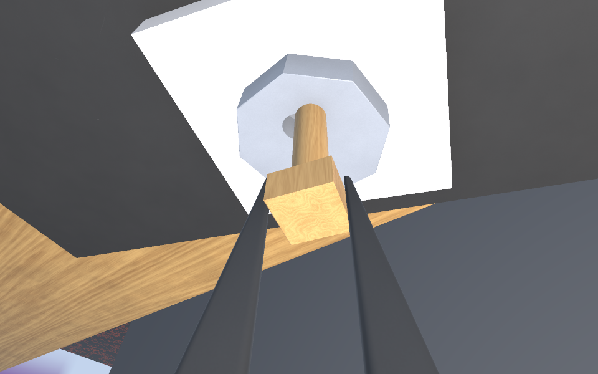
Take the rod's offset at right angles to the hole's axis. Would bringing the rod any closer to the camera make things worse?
Yes

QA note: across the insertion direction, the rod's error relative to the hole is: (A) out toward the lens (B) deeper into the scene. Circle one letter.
A

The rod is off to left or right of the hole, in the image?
Right

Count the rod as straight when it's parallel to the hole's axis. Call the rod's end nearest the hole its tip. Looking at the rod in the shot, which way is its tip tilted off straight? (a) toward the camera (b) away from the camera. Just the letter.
b

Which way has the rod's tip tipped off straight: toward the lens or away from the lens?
Away from the lens, by 6°.

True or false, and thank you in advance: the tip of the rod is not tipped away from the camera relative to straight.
False

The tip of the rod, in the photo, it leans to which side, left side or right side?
left

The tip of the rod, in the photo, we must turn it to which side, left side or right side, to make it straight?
right
